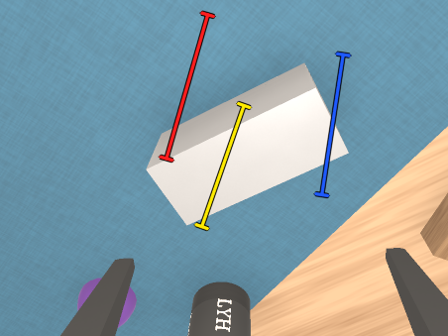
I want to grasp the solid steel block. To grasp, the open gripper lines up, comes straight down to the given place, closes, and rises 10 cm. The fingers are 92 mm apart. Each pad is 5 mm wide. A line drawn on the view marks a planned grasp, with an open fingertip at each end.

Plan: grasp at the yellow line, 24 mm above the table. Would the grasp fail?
Yes.
